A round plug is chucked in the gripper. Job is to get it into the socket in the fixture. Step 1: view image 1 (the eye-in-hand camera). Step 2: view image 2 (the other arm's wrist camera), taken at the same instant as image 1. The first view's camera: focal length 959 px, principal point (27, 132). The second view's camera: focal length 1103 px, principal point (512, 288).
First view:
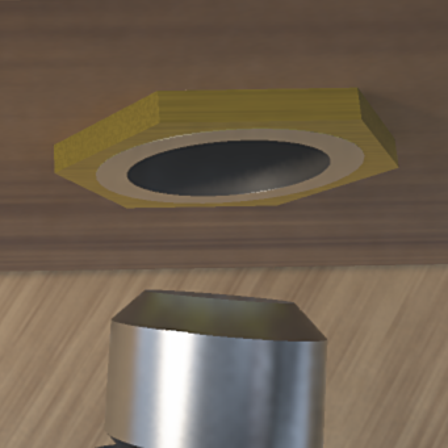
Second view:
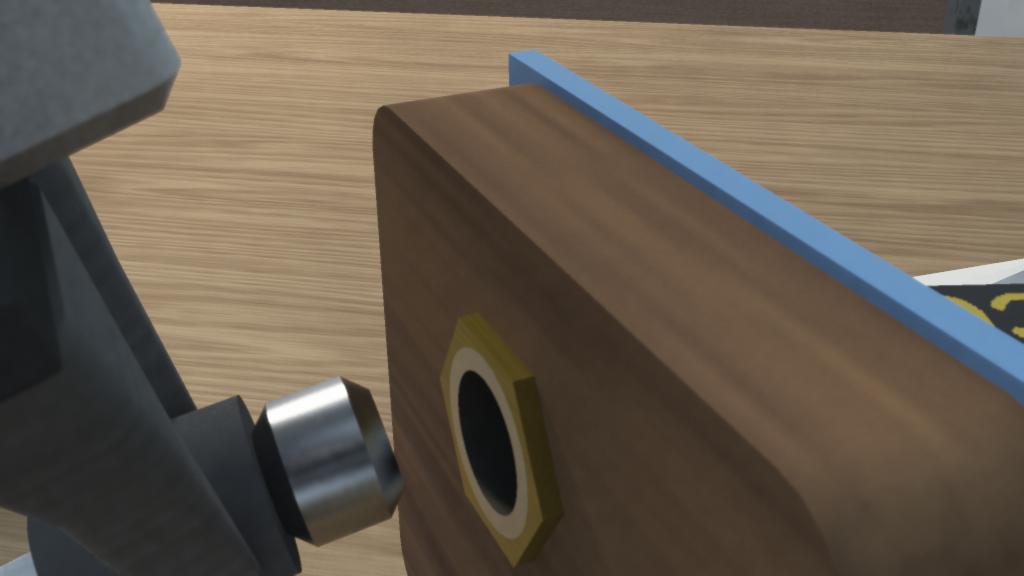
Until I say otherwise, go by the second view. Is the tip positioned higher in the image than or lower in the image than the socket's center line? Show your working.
Tip at (386, 438), socket at (486, 442)
Gap along the axis ≈ 11.6 mm
Pushed straight in, it lands at (478, 413)
Its miss has a component of 29.8 px up in the image
Scale that way ≈ 8.44 px/mm
Offset = 29.8 / 8.44 = 3.5 mm
=> higher

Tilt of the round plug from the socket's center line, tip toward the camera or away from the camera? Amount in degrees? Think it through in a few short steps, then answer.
If it were straight, the round plug would be seen about 77° from end-on
It's seen about 88° from end-on
Its back end leans 88 - 77 = 11° away from the camera, so its tip points toward the camera
=> toward, 11°

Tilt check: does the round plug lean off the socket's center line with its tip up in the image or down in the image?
up
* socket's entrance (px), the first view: (226, 170)
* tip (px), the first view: (218, 296)
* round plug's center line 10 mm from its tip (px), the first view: (211, 420)
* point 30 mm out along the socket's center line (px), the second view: (234, 512)
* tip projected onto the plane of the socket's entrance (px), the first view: (207, 161)
